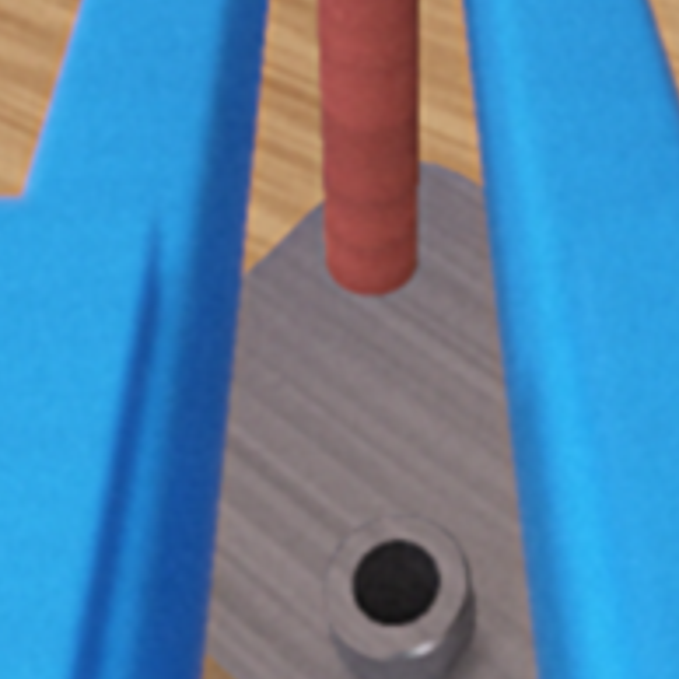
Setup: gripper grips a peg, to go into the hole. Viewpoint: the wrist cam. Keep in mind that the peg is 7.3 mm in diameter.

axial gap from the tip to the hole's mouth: 34 mm
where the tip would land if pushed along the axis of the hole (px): (423, 522)
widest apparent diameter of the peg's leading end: 68 px
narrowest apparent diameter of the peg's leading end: 56 px
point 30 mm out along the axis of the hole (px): (348, 359)
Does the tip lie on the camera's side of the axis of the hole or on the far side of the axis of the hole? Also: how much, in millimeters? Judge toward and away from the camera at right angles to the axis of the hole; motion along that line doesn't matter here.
5 mm to the far side
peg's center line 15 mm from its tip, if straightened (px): (345, 132)
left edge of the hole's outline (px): (352, 593)
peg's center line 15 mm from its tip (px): (370, 131)
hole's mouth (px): (396, 582)
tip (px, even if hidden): (372, 265)
